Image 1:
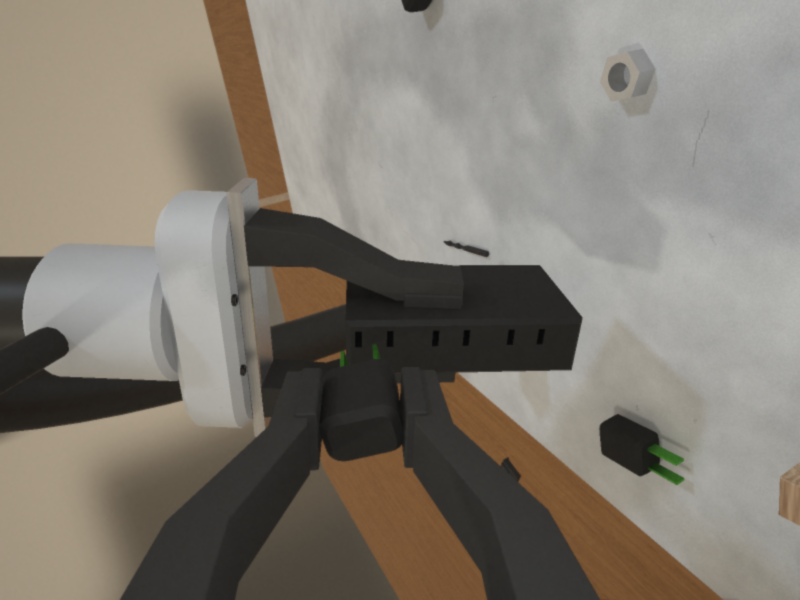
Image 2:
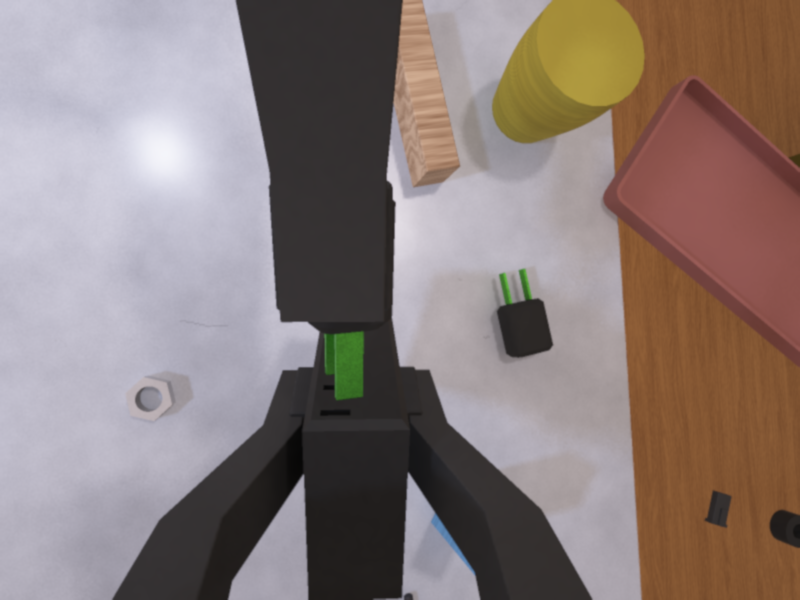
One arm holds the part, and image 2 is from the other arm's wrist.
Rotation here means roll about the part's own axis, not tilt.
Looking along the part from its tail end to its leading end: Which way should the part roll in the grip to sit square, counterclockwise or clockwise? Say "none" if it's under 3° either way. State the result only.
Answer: Clockwise
